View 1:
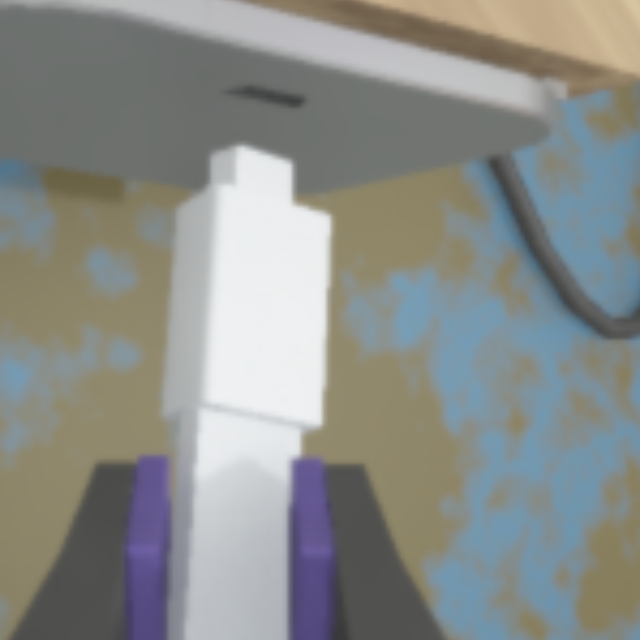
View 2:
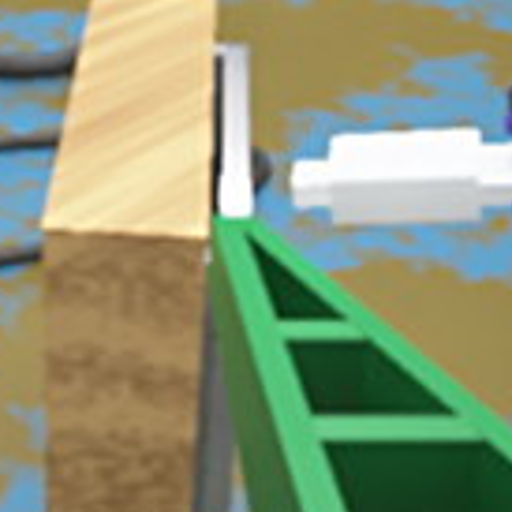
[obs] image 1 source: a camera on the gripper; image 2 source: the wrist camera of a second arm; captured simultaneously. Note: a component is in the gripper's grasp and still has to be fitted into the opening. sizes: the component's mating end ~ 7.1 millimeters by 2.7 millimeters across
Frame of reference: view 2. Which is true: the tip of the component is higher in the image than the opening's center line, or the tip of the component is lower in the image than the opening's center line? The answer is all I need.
higher

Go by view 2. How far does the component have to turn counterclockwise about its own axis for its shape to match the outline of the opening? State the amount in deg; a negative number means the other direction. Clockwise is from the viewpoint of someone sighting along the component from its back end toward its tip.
-1

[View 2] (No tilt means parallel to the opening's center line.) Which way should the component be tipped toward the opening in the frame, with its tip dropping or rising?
rising

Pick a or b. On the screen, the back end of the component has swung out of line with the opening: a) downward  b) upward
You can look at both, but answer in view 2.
b

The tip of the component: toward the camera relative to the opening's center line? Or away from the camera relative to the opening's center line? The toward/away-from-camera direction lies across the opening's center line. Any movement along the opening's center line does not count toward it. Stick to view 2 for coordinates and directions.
toward

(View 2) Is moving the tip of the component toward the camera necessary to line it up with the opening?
no

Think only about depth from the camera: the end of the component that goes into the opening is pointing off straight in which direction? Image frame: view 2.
Away from the camera

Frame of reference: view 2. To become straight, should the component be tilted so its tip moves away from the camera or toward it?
It should be tilted so its tip moves toward the camera.
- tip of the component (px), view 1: [257, 159]
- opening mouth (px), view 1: [269, 96]
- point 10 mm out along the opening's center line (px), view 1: [263, 211]
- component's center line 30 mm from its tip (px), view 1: [235, 519]
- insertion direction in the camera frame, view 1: [0.05, -1.00, 0.06]
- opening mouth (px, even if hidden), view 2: [243, 188]
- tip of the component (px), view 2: [295, 183]
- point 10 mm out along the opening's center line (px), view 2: [321, 192]
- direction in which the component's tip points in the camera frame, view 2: [-0.95, 0.04, 0.30]
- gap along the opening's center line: 0.63 cm
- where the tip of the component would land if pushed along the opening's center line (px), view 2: [245, 180]
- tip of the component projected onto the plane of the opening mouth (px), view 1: [260, 84]

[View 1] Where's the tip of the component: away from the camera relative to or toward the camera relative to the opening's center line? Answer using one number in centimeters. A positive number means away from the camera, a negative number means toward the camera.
-0.36
